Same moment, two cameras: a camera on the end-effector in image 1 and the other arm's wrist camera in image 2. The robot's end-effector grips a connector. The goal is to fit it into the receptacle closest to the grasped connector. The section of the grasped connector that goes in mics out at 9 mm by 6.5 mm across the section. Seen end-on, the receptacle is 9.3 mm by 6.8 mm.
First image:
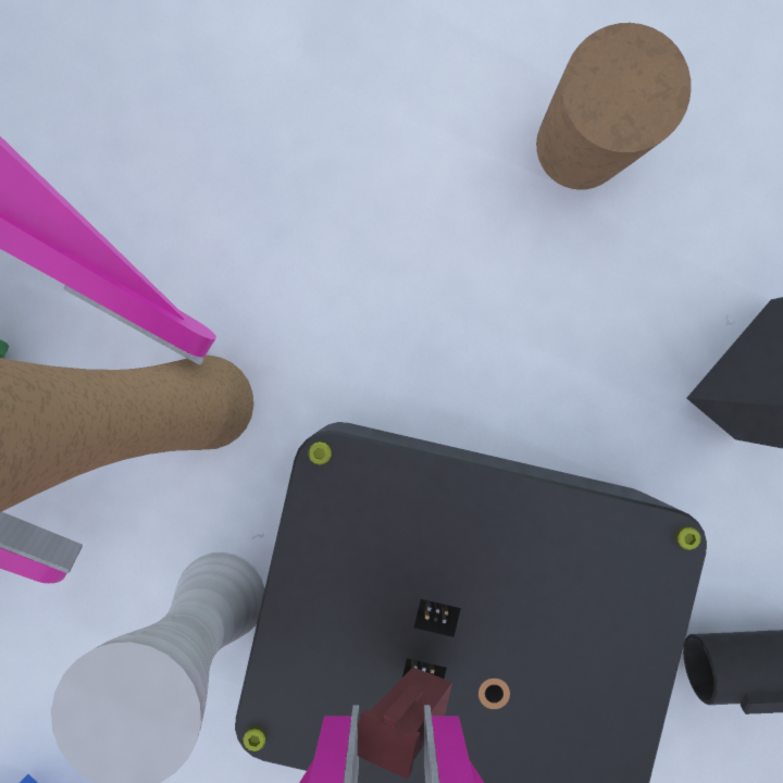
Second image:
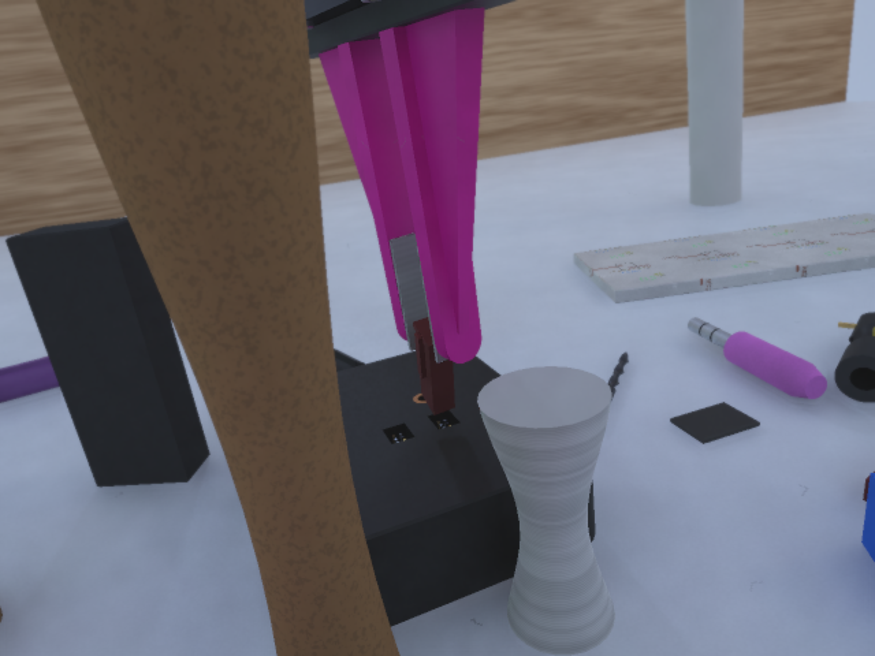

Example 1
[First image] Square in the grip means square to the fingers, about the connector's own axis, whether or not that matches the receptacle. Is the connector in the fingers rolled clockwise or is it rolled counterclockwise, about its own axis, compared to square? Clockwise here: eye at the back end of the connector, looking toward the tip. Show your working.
Across its tip, its midline runs from [410, 681] to [449, 697]
Square in the fingers, that would run from [409, 686] to [449, 691]
So it's rolled about 14° clockwise
So: Clockwise

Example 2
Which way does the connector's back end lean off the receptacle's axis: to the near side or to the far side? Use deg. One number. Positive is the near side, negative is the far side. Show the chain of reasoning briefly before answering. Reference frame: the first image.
Tip at [429, 689]
20 mm back along its center line: [398, 727]
If it were straight, that would be at [435, 748]
The difference has a component of 19.3 px to the near side
At about 5.4 px/mm, that's 19.3 / 5.4 = 3.6 mm
Its back end leans asin(3.6 / 20) = 10° that way, so its tip points to the far side
So: +10

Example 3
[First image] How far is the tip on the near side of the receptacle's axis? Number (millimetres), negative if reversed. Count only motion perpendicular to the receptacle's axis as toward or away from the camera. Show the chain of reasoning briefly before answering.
The first image: tip at [429, 689], receptacle at [423, 677]
The second image: tip at [438, 401], receptacle at [443, 419]
Let g be the gap along the axis, d the offset away from the first image's camera, and s the offset to the right in the first image
s ≈ 1.1 mm
In the first image it looks 2.4 mm out along the axis: 0.46 g + 0.89 d - 0.01 s = 2.4
In the second image it looks 5.3 mm out along the axis: 0.88 g + 0.28 d + 0.38 s = 5.3
Solving: g = 5.6 mm, d = -0.2 mm
So: +0.2
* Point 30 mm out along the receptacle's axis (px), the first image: [431, 766]
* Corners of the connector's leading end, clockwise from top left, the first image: [413, 666], [452, 681], [445, 712], [406, 696]
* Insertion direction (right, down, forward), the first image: [0.01, -0.03, 1.00]
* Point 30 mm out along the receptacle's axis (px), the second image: [429, 322]
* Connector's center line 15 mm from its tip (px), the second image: [435, 364]
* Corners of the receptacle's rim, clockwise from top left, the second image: [427, 416], [448, 409], [460, 422], [438, 429]
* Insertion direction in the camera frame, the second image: [0.12, 0.93, 0.35]
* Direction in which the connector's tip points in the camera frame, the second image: [0.04, 0.75, 0.66]
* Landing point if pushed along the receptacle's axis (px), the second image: [440, 418]
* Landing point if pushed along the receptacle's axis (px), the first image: [428, 675]
